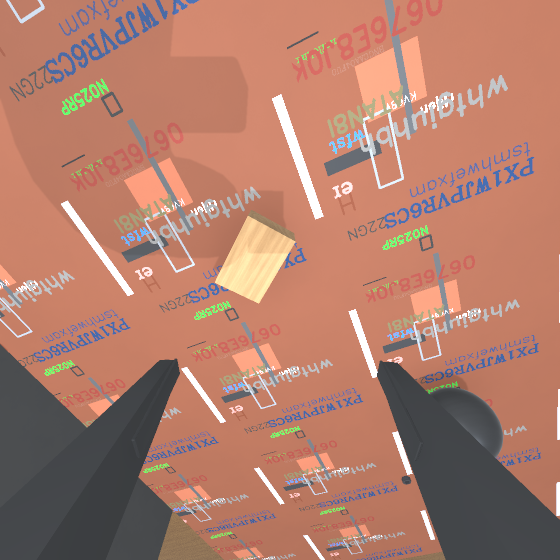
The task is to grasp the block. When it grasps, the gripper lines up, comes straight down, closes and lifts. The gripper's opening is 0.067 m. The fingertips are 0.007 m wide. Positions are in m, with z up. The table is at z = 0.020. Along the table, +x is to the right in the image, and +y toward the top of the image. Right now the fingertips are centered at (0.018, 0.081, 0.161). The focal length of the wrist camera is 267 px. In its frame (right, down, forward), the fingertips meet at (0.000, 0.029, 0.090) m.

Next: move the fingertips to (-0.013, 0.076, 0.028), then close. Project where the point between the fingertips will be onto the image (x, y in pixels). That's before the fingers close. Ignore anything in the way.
(239, 253)

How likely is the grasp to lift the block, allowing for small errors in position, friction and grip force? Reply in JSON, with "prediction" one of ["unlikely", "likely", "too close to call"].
{"prediction": "unlikely"}
